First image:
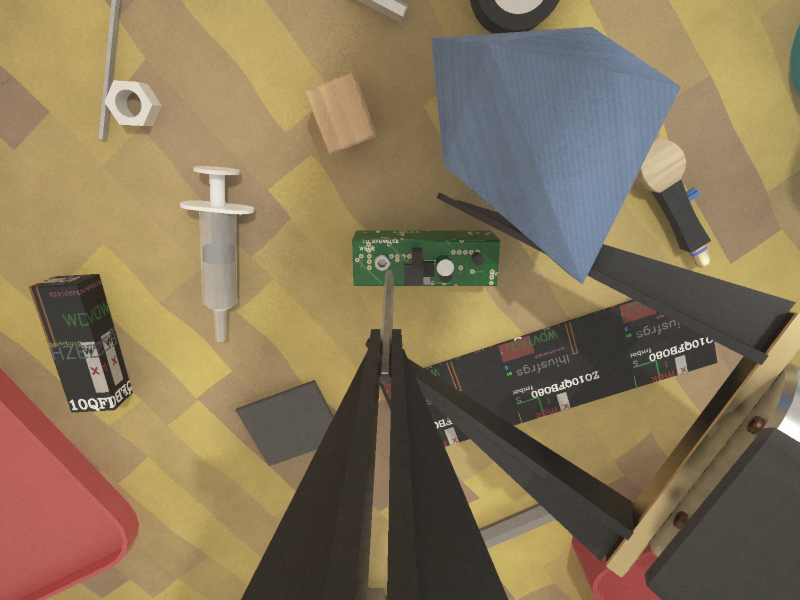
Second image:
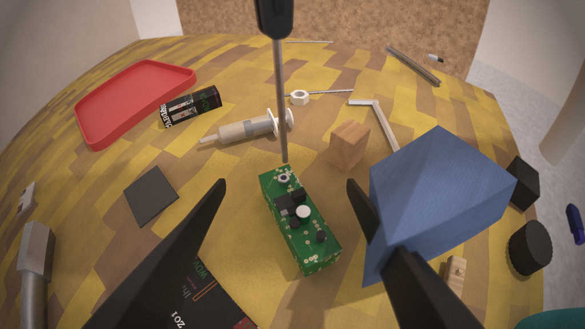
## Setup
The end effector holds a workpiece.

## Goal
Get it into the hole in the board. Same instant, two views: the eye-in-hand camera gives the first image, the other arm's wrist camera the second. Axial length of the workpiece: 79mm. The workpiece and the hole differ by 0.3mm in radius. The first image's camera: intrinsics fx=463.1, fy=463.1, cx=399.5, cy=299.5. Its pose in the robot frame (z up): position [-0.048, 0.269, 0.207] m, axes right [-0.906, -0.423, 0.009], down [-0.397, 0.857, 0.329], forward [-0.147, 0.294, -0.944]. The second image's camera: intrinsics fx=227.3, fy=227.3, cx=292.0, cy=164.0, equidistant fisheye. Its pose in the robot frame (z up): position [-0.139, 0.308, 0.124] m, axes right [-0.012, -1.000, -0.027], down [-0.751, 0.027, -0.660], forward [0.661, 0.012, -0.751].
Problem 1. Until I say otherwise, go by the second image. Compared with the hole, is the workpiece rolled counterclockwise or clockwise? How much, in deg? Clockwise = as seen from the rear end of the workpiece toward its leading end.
Can't tell exactly from this view: somewhere between 24° clockwise and 8° counterclockwise. A closer look or another angle would help.
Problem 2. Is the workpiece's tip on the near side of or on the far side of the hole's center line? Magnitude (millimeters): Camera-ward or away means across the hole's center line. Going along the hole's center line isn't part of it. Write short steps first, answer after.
The second image: leading end at [285, 161], hole at [283, 177]
The first image: leading end at [389, 273], hole at [382, 263]
Let g be the gap along the axis, d the offset away from the second image's camera, and s the offset to the right in the second image
s ≈ 1.4 mm
In the second image it looks 7.6 mm out along the axis: 0.62 g + 0.79 d - 0.01 s = 7.6
In the first image it looks 3.1 mm across the axis (right is positive): -0.97 d + 0.24 s = 3.1
Solving: g = 15.9 mm, d = -2.8 mm
Answer: near side, 2.8 mm
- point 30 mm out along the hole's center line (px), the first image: [379, 285]
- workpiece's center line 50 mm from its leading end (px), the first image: [387, 324]
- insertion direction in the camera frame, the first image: [-0.01, -0.33, 0.94]
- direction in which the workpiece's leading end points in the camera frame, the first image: [-0.01, -0.33, 0.94]
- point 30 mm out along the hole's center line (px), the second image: [279, 136]
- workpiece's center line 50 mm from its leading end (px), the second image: [278, 63]
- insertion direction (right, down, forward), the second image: [0.03, 0.66, 0.75]
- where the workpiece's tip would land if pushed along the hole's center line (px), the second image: [286, 181]
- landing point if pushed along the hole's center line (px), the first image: [390, 262]
